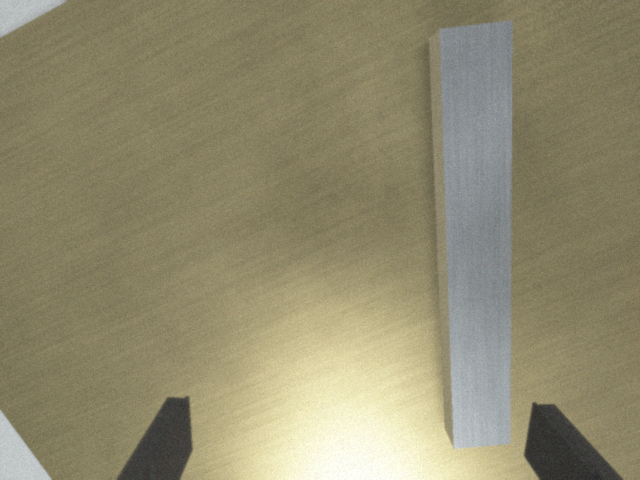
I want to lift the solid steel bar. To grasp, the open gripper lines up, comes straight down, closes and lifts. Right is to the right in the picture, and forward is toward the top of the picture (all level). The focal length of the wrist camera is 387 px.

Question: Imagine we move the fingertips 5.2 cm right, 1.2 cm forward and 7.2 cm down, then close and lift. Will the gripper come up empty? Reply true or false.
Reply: false

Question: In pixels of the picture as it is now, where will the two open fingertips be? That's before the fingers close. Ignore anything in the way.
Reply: (375, 273) and (566, 276)

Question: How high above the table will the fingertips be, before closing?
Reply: 0.5 cm

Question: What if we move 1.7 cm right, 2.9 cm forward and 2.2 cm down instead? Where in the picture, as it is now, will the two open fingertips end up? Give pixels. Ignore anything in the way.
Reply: (272, 274) and (561, 279)

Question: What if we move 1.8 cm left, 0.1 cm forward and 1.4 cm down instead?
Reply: (140, 382) and (431, 387)
